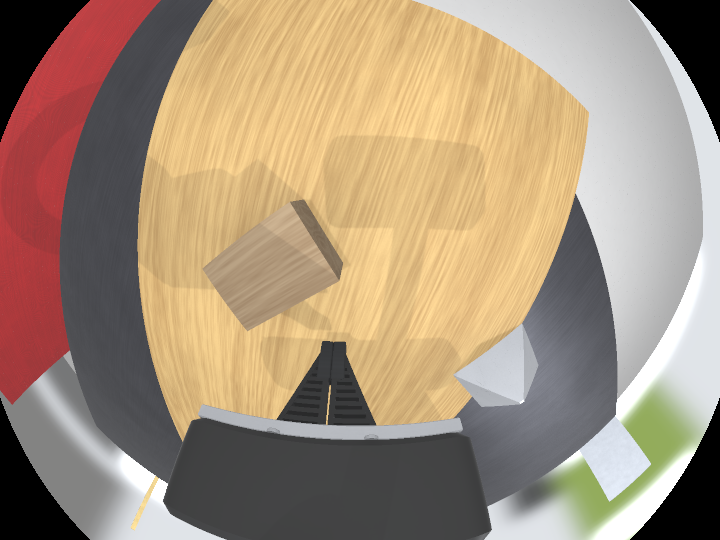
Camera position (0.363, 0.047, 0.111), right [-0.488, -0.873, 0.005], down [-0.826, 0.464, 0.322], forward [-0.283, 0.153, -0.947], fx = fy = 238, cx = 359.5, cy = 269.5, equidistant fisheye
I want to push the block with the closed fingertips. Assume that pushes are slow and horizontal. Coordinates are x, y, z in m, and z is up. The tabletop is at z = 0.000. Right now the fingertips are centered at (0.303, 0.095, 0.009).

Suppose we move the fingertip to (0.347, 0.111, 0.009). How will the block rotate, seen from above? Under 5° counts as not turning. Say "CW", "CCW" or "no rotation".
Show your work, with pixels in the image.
The push goes from (334, 345) to (261, 291).
In the image, it goes mostly left.
The center of mass is at (272, 265).
The push's line passes below the center of mass.
Pushing left, below the center of mass, turns it clockwise.
Answer: CW
